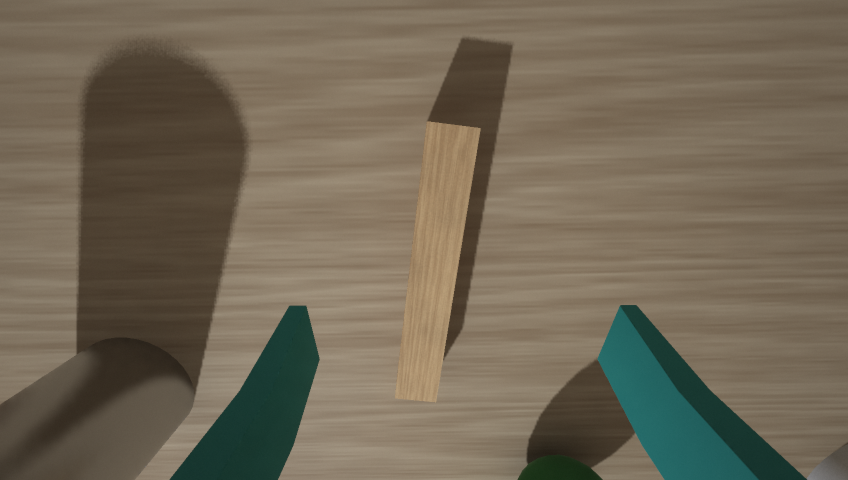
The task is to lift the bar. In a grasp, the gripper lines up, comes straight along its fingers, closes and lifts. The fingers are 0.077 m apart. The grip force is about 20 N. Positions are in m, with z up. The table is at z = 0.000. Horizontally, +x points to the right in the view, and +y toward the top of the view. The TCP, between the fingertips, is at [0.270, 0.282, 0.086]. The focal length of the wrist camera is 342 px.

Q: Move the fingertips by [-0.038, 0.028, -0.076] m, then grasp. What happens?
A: A finger hits the bar on the way in.

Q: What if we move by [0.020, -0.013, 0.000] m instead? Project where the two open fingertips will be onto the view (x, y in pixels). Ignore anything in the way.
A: [391, 374] and [673, 374]

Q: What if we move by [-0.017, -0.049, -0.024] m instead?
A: [298, 411] and [506, 410]

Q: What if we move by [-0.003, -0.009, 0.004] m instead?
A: [301, 371] and [599, 371]

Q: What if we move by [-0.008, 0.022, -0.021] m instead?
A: [300, 231] and [556, 231]
